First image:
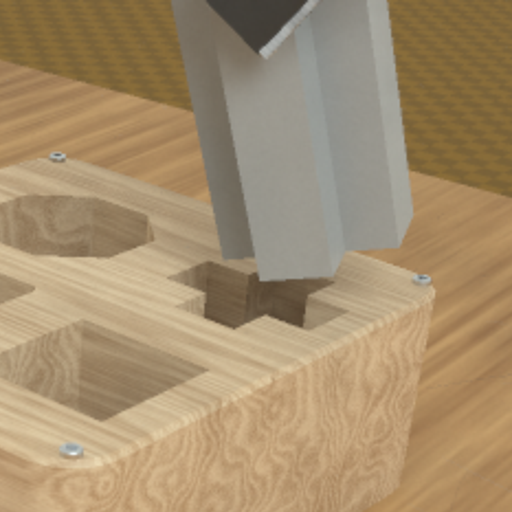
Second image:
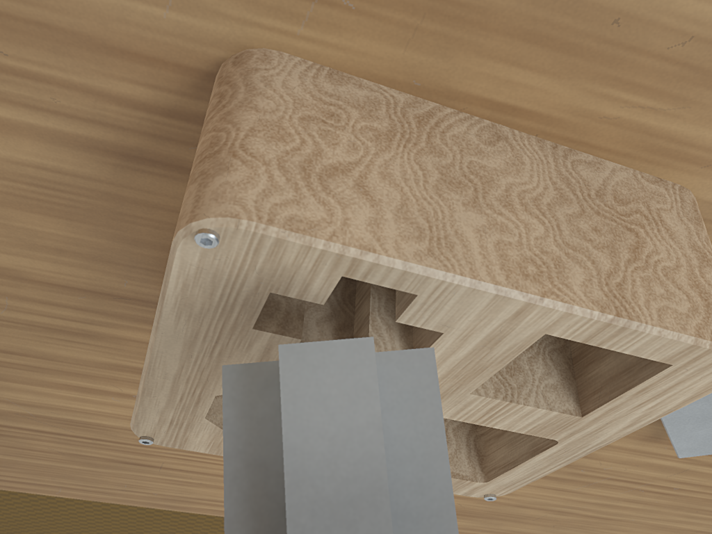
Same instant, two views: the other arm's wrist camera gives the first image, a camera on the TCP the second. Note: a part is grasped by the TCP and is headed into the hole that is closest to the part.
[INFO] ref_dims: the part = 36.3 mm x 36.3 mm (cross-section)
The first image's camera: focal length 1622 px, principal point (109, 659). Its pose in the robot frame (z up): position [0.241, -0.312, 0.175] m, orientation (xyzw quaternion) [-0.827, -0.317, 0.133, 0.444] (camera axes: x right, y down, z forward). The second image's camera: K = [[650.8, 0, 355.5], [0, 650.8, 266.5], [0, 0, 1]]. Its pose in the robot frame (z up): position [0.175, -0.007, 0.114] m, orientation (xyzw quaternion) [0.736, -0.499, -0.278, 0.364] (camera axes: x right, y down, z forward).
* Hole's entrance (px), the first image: (256, 294)
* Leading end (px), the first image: (317, 237)
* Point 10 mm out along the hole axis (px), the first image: (262, 248)
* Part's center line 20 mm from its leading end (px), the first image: (302, 142)
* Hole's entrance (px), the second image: (347, 331)
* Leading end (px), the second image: (330, 365)
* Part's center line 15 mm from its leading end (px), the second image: (336, 450)
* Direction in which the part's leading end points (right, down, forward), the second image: [-0.09, -0.93, 0.35]
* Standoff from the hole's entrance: 13.4 mm
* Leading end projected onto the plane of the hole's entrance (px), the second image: (334, 302)
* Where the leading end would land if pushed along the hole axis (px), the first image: (309, 300)

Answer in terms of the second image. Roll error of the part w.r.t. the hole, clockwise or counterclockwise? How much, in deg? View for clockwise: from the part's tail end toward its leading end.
21° counterclockwise

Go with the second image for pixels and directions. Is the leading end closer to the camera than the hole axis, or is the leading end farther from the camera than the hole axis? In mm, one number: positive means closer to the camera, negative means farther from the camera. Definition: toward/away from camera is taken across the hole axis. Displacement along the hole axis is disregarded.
10.5

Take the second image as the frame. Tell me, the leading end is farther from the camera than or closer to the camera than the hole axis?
Closer

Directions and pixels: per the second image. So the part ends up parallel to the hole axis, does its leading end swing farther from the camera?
Yes

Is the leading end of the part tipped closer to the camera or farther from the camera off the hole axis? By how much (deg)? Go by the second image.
15° closer

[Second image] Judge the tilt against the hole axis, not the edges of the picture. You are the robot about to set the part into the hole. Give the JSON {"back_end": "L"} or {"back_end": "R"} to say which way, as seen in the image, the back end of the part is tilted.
{"back_end": "R"}

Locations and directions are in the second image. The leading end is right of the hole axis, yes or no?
No

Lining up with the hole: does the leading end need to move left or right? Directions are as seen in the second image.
Right

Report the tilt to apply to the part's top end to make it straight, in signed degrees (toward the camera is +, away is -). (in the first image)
-4°
